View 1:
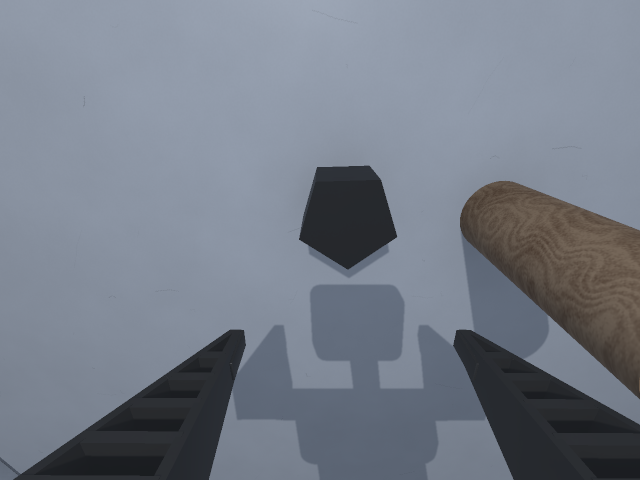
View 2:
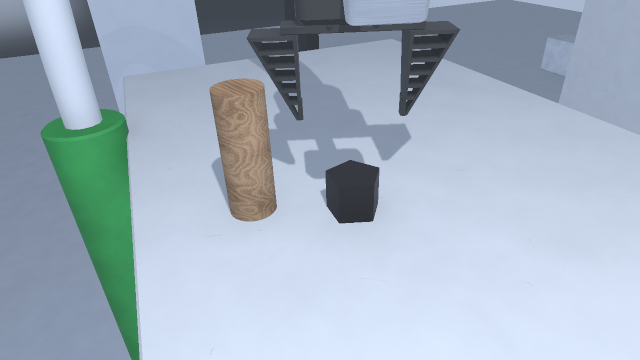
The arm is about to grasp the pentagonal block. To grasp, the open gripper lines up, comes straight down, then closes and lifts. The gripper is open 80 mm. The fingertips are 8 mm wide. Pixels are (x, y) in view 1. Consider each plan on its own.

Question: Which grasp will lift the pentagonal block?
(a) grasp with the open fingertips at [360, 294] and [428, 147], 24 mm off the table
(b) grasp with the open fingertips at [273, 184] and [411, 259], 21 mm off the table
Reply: (b)

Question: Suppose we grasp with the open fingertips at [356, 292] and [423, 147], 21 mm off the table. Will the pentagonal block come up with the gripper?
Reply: No

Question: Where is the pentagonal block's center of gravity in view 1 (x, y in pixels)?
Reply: [345, 211]

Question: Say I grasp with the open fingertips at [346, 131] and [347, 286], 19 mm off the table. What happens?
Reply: It's held firmly, and lifts cleanly.

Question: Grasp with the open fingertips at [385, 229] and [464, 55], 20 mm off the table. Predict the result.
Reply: A finger hits the pentagonal block on the way in.

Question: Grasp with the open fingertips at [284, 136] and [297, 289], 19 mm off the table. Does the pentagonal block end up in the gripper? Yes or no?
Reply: No

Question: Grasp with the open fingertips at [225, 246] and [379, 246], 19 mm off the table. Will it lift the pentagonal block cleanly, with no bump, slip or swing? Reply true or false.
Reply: false

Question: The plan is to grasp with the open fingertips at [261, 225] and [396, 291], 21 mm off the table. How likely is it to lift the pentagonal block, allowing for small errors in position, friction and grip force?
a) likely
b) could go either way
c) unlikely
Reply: b

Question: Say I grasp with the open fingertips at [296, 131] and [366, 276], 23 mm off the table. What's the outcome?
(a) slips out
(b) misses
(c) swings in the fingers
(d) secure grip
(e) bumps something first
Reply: d

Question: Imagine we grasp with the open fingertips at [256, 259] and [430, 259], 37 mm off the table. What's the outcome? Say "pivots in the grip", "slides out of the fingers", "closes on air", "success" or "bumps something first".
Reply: bumps something first
